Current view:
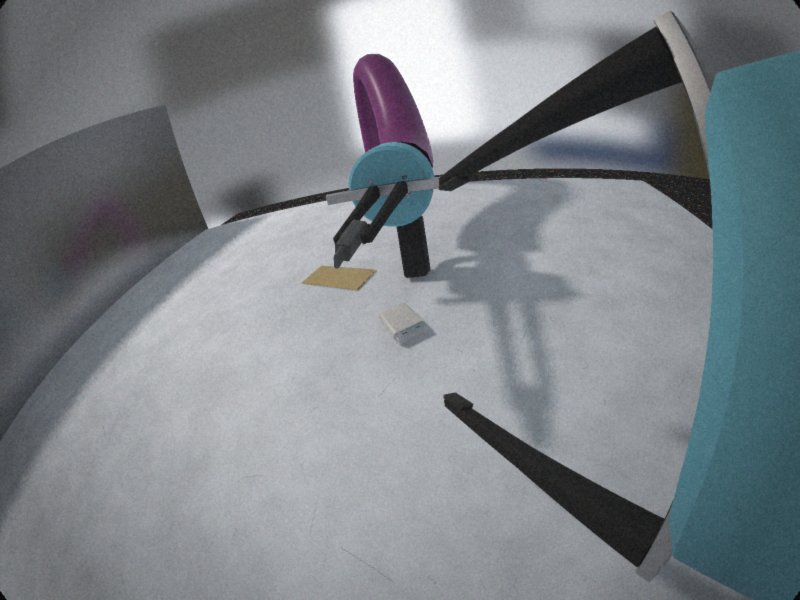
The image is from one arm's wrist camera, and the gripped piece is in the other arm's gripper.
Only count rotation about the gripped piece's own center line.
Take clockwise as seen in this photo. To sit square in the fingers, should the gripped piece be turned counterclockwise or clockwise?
counterclockwise
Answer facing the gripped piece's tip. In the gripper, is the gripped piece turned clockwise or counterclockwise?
clockwise
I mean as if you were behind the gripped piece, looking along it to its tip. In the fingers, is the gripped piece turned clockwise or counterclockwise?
counterclockwise
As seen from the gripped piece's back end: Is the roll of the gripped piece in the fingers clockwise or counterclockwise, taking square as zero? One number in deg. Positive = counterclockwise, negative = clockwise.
17
